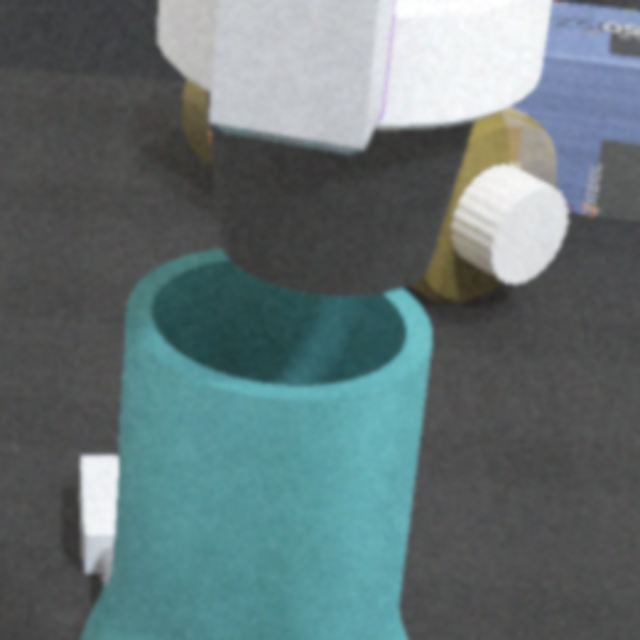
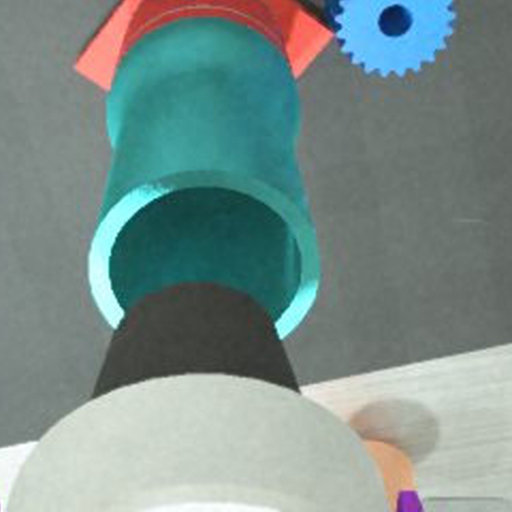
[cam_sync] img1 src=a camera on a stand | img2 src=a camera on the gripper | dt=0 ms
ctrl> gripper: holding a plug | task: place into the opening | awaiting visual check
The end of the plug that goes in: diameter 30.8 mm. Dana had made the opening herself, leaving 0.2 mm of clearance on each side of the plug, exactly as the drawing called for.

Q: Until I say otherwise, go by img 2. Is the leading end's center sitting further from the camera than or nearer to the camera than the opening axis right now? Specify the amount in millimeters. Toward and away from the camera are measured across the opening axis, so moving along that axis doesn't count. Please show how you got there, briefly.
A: Img 2: leading end at (195, 351), opening at (205, 271)
Img 1: leading end at (324, 246), opening at (278, 318)
Let g be the gap along the axis, d the offset away from img 2's camera, and s the offset to the right in img 2
s ≈ -1.4 mm
In img 2 it looks 11.1 mm out along the axis: 0.62 g + 0.79 d + 0.01 s = 11.1
In img 1 it looks 9.1 mm out along the axis: 0.87 g - 0.09 d + 0.48 s = 9.1
Solving: g = 11.7 mm, d = 4.9 mm
=> Further, 4.9 mm
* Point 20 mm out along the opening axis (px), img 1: (291, 171)
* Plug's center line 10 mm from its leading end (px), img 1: (332, 169)
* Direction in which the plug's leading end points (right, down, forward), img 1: [-0.03, 0.92, 0.39]
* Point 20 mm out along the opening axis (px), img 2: (206, 369)
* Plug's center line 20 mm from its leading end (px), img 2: (197, 479)
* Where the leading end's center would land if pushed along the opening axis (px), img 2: (196, 296)
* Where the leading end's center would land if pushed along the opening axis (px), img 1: (315, 332)
